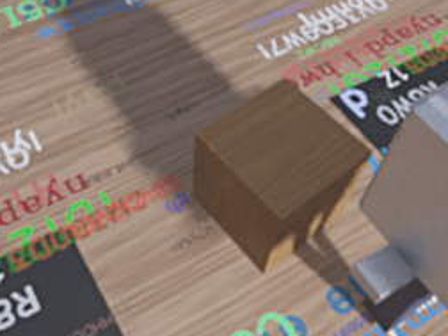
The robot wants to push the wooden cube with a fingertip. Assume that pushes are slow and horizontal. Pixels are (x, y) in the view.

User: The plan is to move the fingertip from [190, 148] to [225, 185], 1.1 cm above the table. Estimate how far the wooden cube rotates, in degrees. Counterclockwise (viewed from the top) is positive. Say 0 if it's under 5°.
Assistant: 7
